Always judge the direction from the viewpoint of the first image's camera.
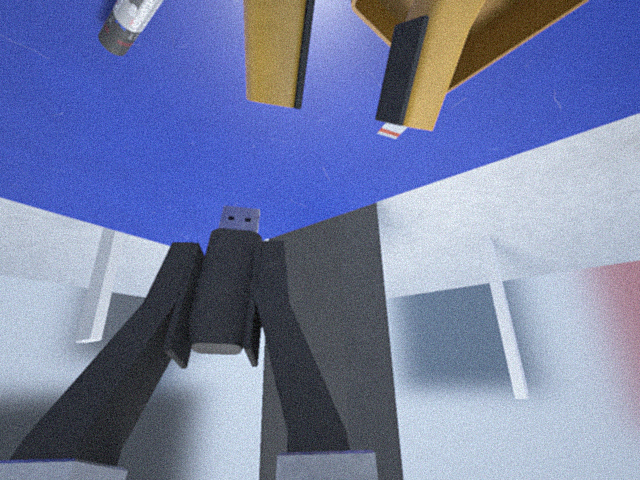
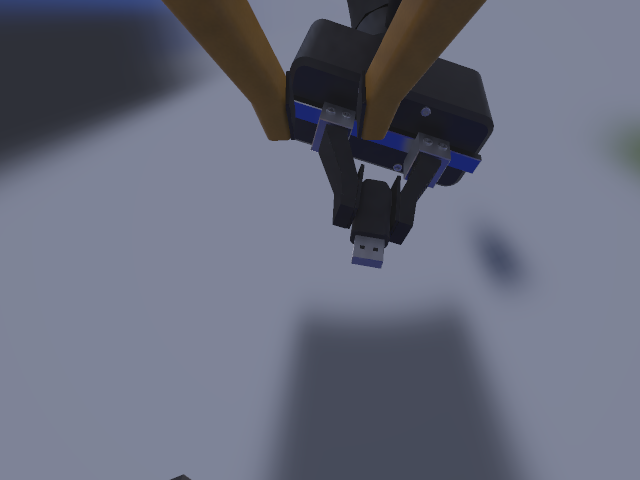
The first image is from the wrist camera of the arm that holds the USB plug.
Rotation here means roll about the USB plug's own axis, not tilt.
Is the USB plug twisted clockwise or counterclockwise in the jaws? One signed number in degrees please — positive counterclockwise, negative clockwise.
-10
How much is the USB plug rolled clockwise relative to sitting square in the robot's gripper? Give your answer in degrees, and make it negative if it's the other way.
10
